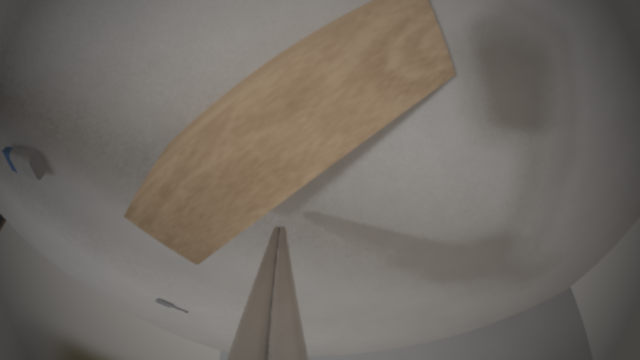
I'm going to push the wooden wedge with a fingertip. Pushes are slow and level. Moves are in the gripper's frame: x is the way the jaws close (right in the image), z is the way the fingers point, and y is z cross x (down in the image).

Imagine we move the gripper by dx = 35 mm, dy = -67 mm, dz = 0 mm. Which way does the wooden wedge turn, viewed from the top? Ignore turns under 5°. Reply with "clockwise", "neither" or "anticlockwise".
anticlockwise

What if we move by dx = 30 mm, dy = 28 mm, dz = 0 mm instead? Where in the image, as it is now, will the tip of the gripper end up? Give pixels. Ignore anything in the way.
(343, 257)
